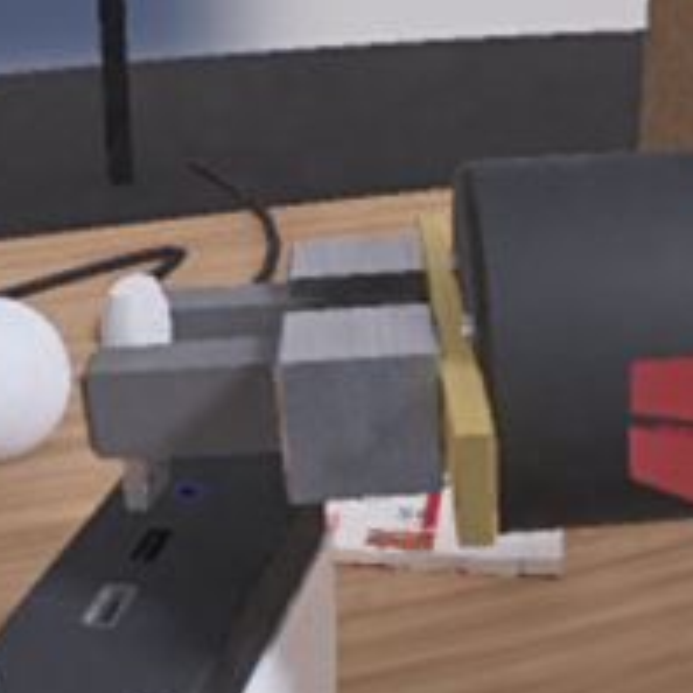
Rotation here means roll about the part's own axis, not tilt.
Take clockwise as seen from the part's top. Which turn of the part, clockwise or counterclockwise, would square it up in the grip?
counterclockwise
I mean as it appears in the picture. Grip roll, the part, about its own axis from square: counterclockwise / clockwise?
clockwise
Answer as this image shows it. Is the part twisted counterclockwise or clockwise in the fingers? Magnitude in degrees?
clockwise, 13 degrees
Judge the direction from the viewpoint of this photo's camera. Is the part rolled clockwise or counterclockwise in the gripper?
clockwise
